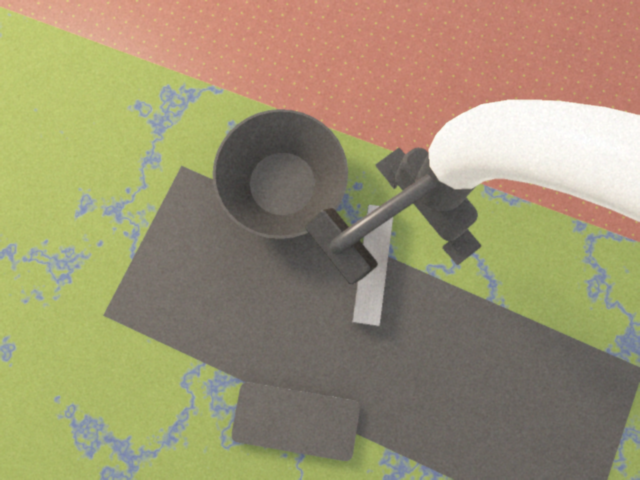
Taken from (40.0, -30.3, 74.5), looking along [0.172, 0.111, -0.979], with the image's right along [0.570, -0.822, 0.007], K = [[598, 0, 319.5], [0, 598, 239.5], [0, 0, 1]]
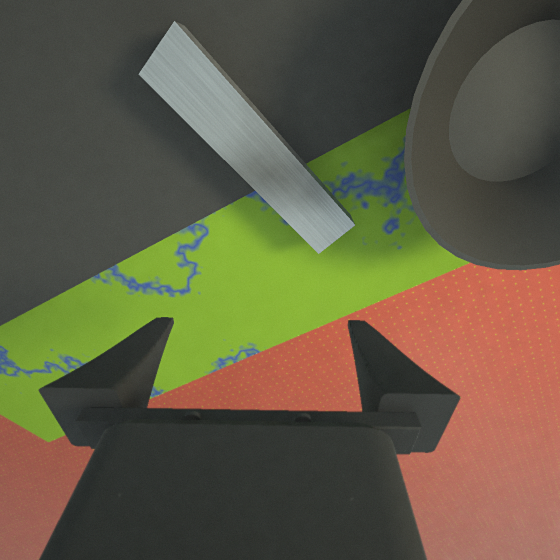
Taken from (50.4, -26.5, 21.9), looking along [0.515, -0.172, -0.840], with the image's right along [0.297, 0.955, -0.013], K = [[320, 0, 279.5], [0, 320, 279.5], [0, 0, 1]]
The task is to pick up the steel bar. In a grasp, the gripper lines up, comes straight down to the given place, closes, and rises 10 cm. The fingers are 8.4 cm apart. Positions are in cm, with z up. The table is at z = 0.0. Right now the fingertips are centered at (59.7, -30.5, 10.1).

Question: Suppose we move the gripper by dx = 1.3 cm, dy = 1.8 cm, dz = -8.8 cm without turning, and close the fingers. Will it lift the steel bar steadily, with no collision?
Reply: No

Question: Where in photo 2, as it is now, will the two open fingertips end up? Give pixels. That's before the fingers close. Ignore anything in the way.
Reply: (240, 249) and (356, 250)

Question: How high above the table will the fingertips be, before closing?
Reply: 1.2 cm

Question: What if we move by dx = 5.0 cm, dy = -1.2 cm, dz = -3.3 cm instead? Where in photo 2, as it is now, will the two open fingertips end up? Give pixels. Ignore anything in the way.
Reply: (207, 347) and (335, 349)

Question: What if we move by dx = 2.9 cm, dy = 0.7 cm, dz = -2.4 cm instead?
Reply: (219, 326) and (362, 329)
